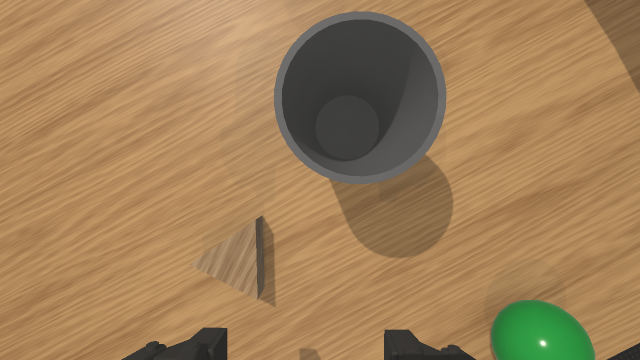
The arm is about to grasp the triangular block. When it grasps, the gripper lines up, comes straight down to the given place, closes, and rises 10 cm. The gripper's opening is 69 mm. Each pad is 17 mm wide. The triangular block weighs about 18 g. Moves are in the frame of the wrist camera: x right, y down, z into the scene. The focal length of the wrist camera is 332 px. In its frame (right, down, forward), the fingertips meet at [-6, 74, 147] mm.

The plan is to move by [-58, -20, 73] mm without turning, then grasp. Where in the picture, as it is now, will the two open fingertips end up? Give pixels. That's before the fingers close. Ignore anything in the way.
[171, 261] and [275, 262]

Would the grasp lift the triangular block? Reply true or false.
false
